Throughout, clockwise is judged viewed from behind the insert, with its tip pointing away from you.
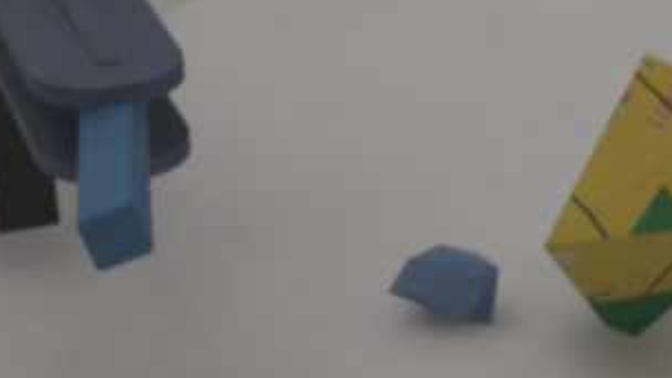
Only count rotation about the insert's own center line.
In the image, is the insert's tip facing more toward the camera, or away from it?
toward

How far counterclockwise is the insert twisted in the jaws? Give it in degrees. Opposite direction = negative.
-17.0

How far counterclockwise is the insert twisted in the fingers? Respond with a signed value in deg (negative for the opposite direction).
-17.0
